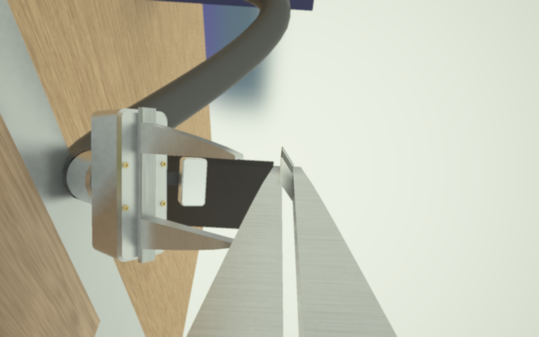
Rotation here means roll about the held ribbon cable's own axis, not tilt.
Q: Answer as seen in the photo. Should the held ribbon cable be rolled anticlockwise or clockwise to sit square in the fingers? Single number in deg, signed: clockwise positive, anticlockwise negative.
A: +32
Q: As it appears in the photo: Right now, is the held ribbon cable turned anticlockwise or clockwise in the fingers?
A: anticlockwise
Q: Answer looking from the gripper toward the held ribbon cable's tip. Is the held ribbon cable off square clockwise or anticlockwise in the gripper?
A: anticlockwise
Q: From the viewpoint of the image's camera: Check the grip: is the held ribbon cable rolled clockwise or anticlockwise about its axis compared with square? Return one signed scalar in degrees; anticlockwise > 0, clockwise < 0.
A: +32
